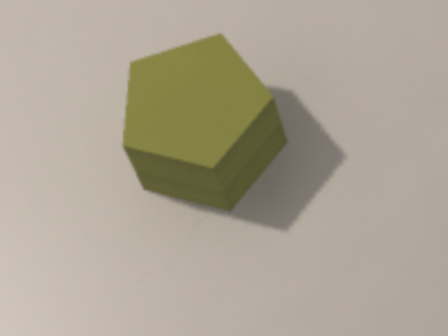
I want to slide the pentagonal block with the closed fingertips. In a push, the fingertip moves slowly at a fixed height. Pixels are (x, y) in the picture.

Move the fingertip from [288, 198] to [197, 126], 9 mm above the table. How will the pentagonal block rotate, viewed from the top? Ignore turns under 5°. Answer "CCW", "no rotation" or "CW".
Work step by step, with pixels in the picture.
In the picture, it goes mostly left.
The center of mass is at [201, 123]. Projected to the push's height, it's at [205, 134].
The push's line passes through the center of mass.
Pushing left, through the center of mass, slides it with almost no turn.
Answer: no rotation
